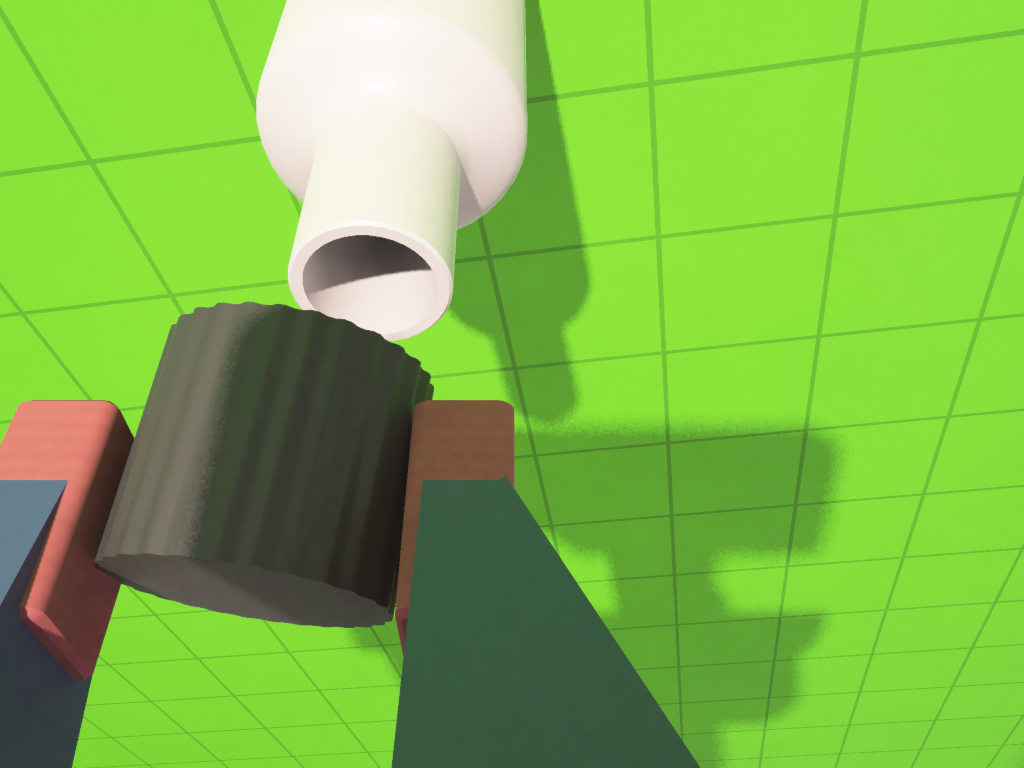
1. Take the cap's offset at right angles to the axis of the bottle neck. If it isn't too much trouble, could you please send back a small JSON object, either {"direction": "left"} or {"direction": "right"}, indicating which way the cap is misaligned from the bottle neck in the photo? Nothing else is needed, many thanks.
{"direction": "left"}
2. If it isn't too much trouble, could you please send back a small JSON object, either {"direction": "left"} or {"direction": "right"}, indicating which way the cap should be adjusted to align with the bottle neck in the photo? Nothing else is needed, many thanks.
{"direction": "right"}
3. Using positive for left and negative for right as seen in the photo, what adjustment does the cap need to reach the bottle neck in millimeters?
-5 mm
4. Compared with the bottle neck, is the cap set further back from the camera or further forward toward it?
Further forward
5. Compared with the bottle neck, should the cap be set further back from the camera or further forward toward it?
Further back
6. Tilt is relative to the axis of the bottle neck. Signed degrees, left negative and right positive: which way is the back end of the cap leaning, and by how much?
-3.0°
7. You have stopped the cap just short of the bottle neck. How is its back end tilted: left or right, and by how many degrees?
Left, 3.0°
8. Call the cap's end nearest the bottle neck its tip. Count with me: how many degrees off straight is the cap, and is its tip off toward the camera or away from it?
17.0 degrees, toward the camera.
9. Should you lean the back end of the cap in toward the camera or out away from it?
toward
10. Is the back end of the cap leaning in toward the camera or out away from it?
away
